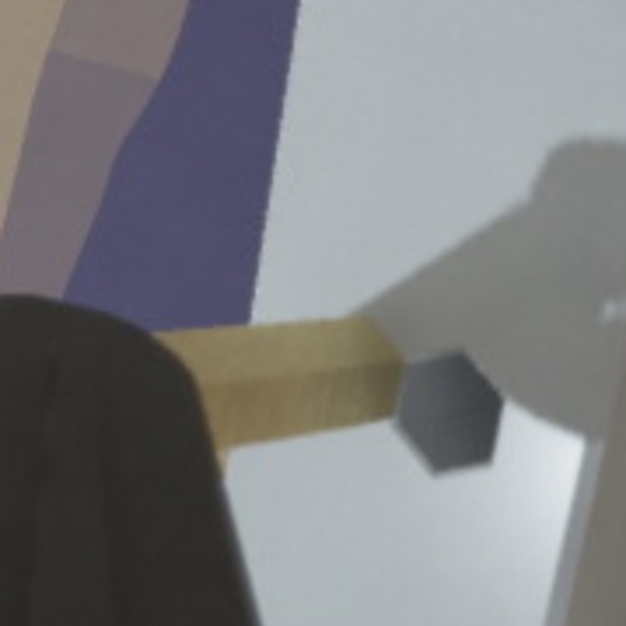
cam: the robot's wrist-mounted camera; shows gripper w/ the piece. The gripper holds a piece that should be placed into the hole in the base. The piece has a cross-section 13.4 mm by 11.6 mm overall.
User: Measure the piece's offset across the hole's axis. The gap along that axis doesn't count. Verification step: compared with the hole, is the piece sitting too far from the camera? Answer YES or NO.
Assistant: YES

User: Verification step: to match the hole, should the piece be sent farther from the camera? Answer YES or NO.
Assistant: NO

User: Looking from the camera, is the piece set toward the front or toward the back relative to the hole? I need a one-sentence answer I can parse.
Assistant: It is set toward the back.

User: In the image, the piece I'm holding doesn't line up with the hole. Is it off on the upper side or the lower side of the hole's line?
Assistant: upper
